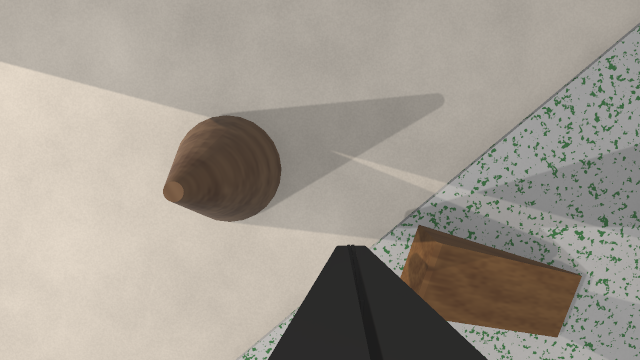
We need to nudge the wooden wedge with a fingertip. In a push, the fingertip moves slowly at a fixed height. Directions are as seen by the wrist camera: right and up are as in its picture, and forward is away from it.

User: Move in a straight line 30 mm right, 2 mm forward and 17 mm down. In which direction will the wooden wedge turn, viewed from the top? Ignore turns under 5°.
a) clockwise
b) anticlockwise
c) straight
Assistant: b
